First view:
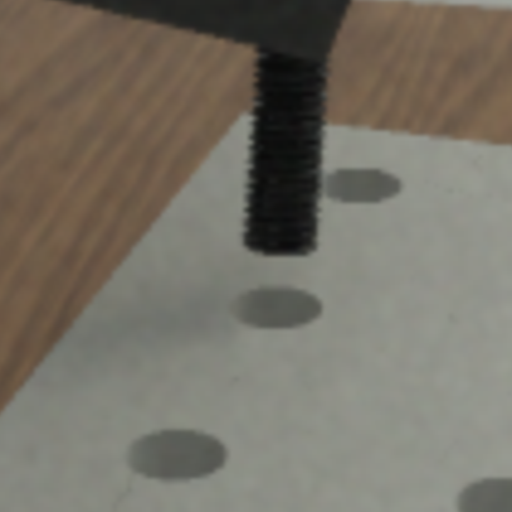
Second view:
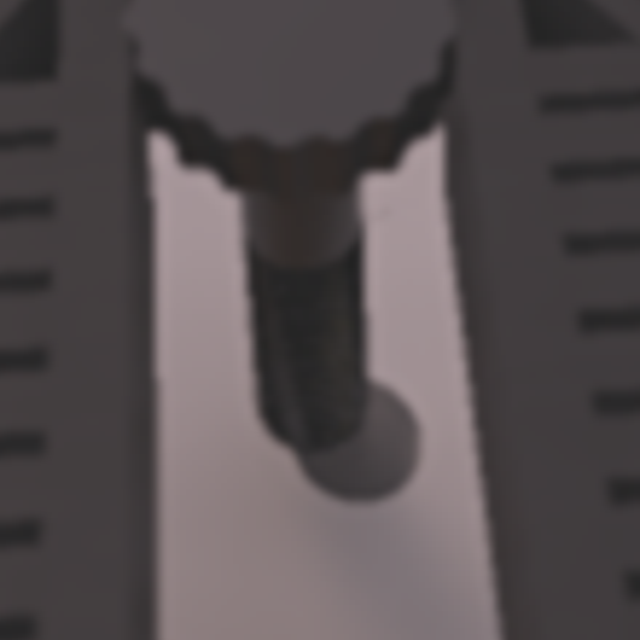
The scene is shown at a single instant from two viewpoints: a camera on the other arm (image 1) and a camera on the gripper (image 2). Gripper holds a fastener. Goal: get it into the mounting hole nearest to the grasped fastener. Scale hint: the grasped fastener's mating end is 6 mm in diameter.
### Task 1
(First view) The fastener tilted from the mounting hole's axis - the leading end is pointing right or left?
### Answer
left
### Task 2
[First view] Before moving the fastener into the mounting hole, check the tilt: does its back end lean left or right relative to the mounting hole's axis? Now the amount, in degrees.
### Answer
3° right
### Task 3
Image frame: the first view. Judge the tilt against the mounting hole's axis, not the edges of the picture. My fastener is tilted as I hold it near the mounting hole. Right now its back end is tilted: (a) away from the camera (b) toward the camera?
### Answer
a
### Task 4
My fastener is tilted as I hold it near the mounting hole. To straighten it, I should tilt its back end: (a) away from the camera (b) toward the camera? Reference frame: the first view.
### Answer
b
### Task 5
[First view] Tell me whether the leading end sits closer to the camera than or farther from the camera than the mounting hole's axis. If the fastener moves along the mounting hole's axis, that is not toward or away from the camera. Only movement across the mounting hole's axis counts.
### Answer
farther
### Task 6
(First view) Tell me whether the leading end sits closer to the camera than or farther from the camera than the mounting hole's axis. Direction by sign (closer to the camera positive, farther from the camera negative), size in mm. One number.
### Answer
-2.9
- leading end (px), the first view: (279, 247)
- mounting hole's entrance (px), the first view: (276, 307)
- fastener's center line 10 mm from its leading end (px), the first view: (288, 118)
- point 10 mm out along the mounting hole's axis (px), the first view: (276, 185)
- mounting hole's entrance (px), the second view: (356, 439)
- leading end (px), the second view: (312, 404)
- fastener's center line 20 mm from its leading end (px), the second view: (301, 200)
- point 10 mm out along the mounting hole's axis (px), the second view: (389, 356)
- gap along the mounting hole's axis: 3.6 mm
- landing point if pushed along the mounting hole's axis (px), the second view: (301, 433)
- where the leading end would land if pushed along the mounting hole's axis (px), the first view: (279, 290)
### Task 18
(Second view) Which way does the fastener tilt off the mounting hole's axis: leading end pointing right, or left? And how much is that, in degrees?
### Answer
11° right
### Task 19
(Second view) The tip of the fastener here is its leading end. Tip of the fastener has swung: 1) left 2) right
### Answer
2
